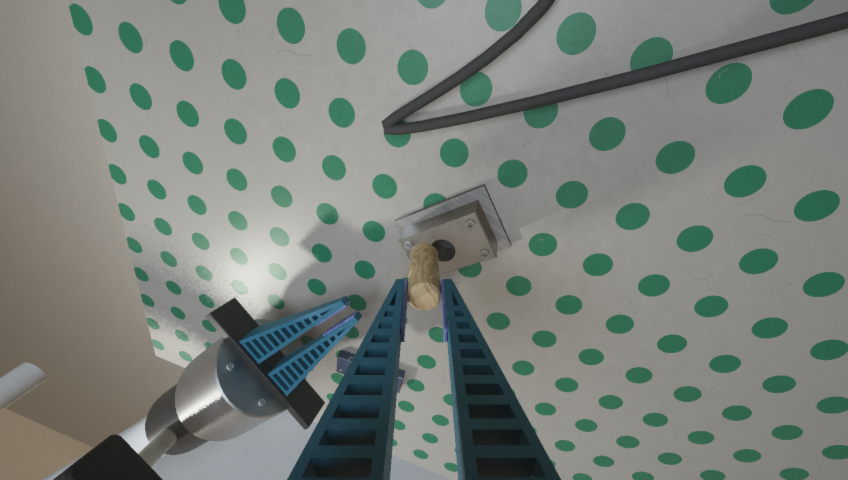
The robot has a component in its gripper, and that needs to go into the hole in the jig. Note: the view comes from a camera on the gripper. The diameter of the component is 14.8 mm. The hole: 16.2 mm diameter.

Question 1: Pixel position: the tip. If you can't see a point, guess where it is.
(424, 254)
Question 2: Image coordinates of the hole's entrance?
(442, 250)
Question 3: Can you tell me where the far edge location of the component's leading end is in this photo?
(420, 263)
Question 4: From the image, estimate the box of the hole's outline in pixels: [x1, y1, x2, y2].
[430, 239, 455, 261]
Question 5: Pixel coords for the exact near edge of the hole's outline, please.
(446, 240)
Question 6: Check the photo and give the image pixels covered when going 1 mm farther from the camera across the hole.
1.3
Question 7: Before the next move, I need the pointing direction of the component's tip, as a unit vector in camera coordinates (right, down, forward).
[0.00, -0.44, 0.90]
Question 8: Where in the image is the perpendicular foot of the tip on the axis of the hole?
(433, 276)
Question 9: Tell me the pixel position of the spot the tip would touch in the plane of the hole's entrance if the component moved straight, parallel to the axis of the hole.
(434, 230)
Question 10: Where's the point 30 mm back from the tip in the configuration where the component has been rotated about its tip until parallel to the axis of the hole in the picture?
(409, 288)
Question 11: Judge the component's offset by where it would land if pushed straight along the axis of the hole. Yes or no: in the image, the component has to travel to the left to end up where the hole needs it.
No
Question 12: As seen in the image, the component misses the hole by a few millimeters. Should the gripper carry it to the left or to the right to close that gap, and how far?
To the right, 9.3 mm
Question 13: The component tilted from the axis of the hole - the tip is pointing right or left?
Left
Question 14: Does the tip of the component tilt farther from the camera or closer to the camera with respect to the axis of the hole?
Farther
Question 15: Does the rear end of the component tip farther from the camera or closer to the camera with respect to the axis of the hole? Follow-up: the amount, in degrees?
Closer, 6°
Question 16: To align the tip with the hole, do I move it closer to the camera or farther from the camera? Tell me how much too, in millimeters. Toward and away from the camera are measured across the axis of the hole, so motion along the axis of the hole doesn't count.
Farther, 11.8 mm
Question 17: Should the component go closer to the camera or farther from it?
Farther
